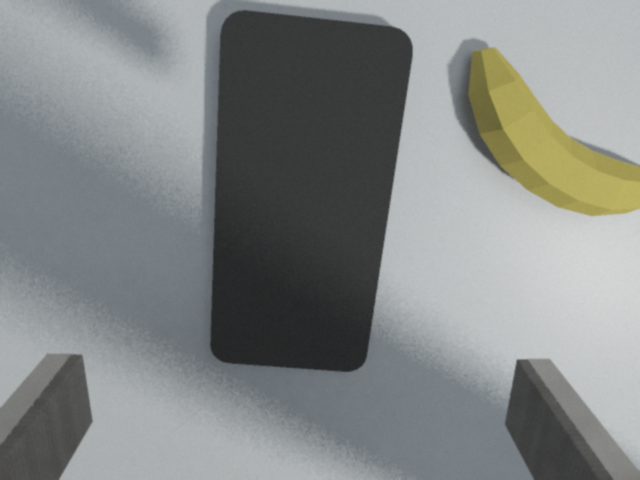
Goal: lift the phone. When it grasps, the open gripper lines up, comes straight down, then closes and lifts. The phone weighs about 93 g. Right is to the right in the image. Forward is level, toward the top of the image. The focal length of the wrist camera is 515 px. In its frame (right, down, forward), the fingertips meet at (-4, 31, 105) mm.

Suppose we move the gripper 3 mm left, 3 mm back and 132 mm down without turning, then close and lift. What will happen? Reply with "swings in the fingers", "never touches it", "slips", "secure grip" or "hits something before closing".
secure grip
